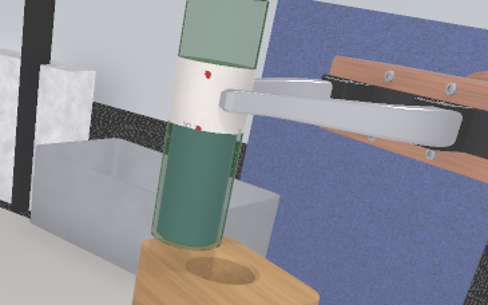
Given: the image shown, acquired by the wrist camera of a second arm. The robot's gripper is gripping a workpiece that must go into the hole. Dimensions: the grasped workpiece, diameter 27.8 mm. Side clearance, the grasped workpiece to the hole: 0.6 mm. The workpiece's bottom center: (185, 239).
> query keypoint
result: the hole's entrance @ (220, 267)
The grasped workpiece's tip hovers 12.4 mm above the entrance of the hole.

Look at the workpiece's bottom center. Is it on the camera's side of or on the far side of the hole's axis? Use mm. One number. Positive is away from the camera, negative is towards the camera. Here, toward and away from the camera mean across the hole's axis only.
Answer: -9

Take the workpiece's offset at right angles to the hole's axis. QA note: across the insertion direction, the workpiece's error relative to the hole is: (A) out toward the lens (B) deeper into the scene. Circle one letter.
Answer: A

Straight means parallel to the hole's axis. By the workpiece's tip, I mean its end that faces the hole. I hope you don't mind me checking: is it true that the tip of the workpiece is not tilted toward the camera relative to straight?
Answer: No

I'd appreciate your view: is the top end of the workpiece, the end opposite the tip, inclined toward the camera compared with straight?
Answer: No

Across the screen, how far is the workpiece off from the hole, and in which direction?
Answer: 16 mm to the left
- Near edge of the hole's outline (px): (219, 281)
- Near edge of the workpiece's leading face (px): (182, 249)
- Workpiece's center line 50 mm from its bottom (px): (208, 107)
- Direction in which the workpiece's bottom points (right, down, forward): [-0.15, 0.91, 0.38]
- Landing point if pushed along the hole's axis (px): (180, 268)
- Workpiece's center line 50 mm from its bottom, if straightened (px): (210, 108)
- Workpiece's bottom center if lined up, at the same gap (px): (227, 239)
